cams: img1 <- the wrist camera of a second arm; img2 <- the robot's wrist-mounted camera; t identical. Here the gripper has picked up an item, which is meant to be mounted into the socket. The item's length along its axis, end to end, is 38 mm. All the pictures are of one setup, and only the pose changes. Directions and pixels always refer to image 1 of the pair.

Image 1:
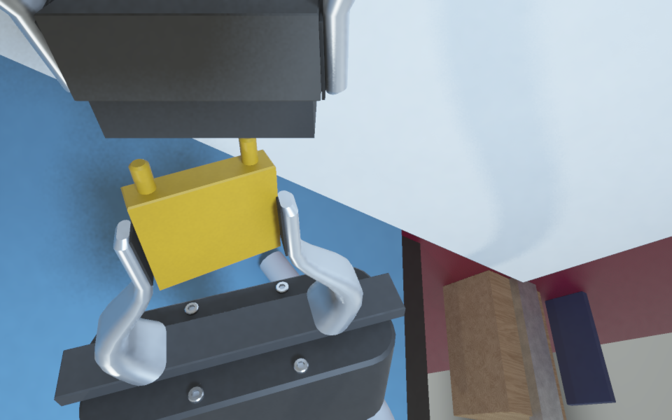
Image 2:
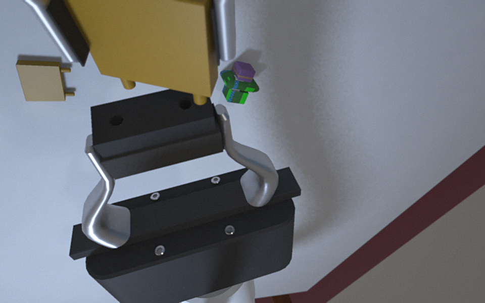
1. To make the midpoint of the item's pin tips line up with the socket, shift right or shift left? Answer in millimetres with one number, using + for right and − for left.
6.5
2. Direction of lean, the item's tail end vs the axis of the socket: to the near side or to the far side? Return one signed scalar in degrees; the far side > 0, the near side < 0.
1
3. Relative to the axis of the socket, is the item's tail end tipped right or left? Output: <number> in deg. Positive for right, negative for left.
-3
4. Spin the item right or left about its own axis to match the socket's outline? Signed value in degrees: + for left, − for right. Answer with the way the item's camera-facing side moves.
29
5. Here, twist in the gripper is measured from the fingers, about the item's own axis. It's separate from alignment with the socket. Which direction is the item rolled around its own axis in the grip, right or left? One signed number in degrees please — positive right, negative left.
13

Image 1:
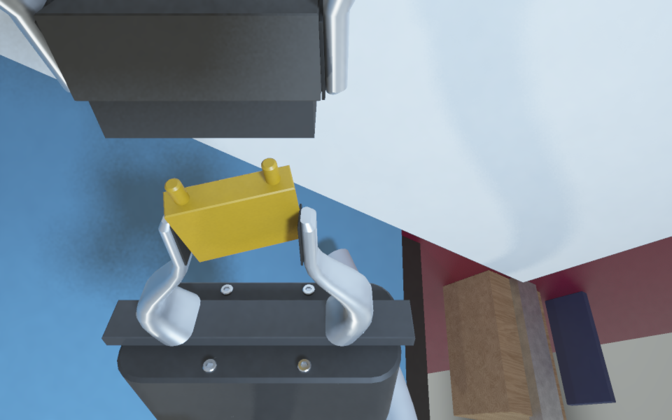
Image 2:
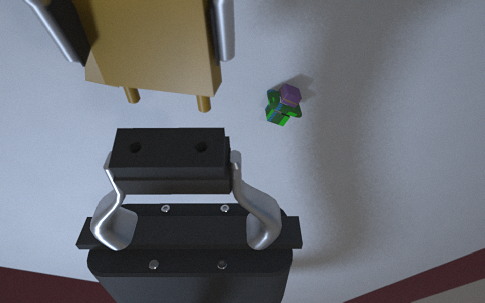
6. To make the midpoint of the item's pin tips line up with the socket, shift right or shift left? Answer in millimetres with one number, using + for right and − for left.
2.5
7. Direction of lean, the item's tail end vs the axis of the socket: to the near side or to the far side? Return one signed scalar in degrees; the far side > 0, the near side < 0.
15
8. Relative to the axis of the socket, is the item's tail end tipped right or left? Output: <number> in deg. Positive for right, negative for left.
7
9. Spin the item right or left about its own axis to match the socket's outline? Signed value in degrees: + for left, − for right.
14
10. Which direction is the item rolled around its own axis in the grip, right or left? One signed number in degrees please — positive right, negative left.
14

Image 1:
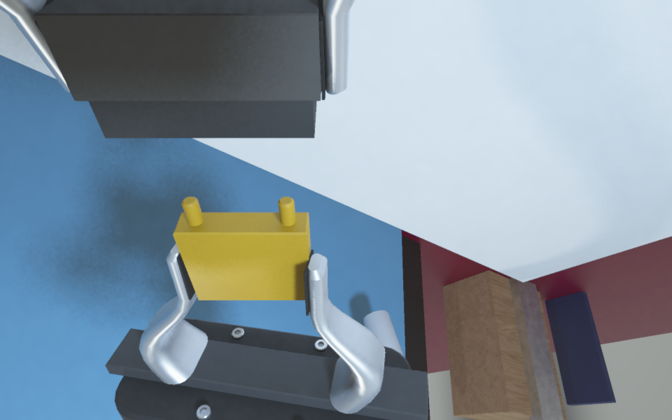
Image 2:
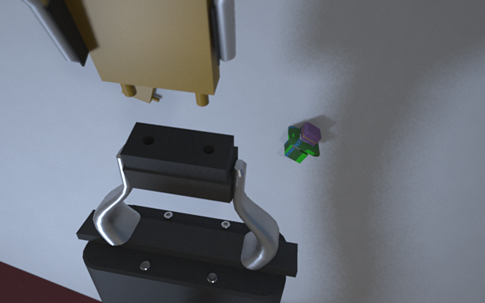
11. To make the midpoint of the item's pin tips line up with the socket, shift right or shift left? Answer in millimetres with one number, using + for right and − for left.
0.0
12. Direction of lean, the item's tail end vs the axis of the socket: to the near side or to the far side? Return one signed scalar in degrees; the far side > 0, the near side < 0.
0
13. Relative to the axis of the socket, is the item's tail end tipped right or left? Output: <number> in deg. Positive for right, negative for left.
0
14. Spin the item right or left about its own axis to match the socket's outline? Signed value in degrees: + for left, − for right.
0
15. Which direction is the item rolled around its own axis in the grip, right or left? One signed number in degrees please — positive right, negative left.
9

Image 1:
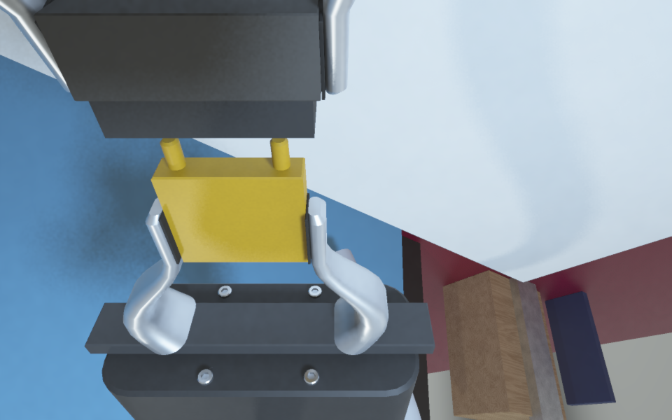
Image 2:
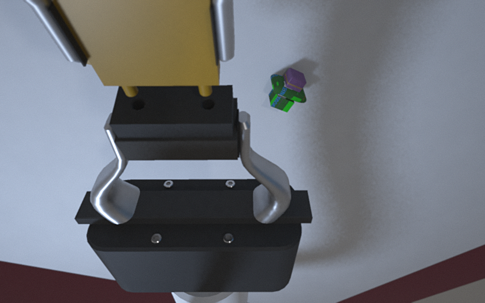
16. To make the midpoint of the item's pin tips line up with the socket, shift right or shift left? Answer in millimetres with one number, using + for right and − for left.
0.0
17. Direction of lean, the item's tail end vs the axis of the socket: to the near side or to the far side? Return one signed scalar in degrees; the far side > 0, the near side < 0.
0
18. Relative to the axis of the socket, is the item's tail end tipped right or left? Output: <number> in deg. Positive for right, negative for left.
0
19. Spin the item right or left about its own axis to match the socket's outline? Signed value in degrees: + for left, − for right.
0
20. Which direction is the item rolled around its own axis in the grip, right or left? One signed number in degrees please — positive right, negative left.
0

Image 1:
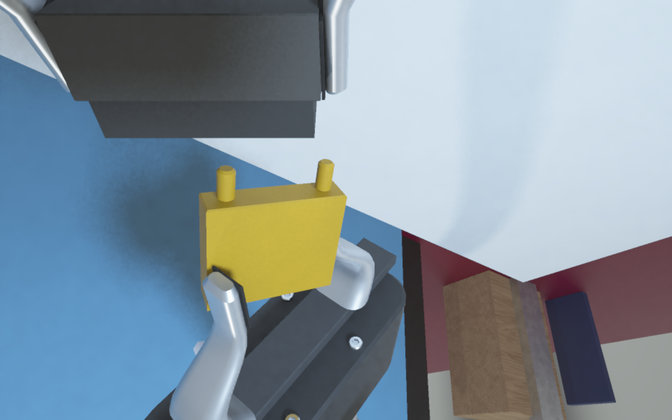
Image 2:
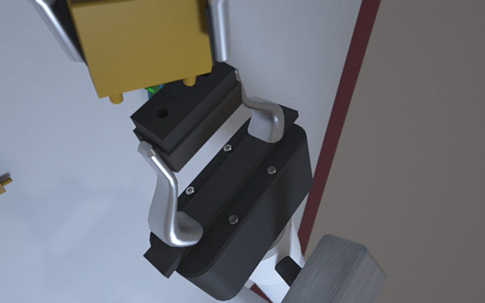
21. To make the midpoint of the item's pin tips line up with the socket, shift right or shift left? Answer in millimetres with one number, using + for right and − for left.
-11.3
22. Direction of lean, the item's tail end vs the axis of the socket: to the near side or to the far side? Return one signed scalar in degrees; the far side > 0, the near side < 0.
-10
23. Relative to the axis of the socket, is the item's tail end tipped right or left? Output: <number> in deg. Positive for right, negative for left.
-11
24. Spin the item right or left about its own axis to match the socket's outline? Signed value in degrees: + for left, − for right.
25
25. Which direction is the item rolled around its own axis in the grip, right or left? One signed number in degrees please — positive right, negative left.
-28
